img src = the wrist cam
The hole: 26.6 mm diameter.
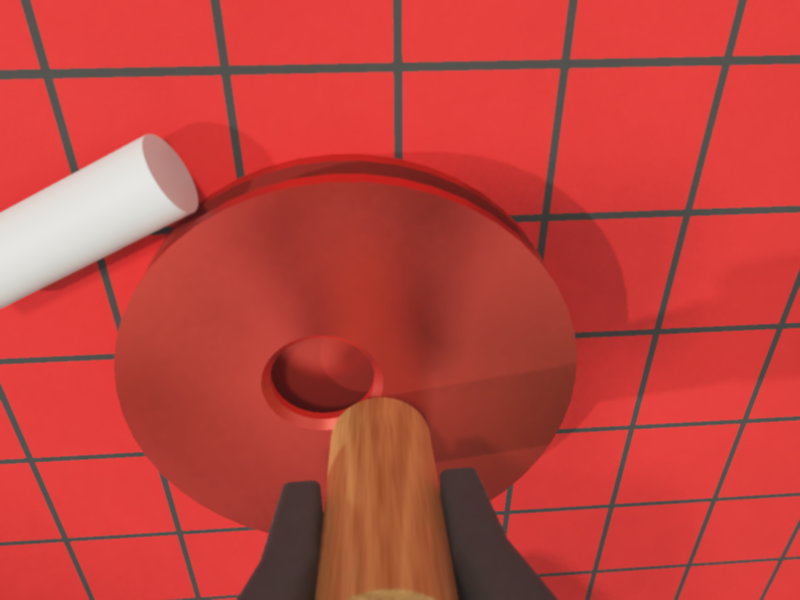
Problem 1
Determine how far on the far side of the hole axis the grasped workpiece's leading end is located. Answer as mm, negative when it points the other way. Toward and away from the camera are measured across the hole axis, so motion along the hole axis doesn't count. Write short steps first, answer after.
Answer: Tip at (380,441), hole at (322,385)
Gap along the axis ≈ 2.9 mm
Pushed straight in, it lands at (380,433)
Its miss has a component of 50.0 px away from the camera
Scale that way ≈ 2.9 px/mm
Offset = 50.0 / 2.9 = 17.2 mm
=> 17.2

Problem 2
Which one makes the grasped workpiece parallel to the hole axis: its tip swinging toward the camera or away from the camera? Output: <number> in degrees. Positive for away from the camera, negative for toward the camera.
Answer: -12

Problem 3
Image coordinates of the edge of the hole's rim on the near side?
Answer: (320,342)

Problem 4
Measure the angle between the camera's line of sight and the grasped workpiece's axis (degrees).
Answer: 33°

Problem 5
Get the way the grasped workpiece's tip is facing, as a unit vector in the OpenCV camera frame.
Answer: [-0.05, -0.34, 0.94]
